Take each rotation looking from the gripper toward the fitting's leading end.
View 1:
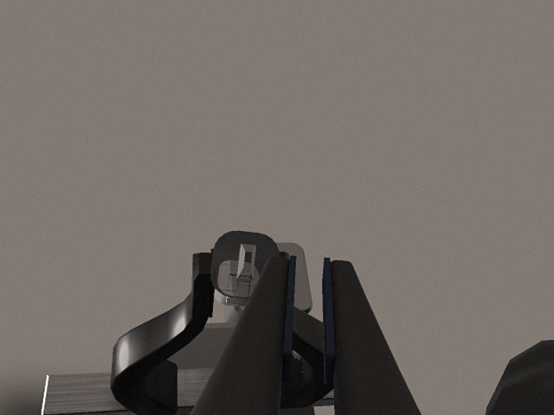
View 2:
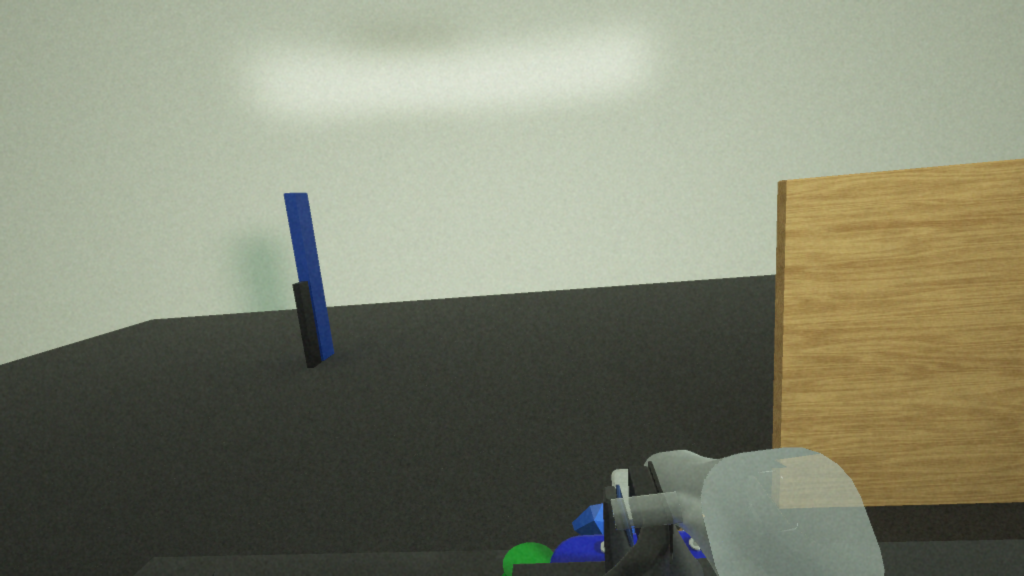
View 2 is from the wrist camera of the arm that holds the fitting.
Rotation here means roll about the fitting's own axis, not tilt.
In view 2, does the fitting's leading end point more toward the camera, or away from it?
away

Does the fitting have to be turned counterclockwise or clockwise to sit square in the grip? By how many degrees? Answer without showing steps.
8 degrees clockwise
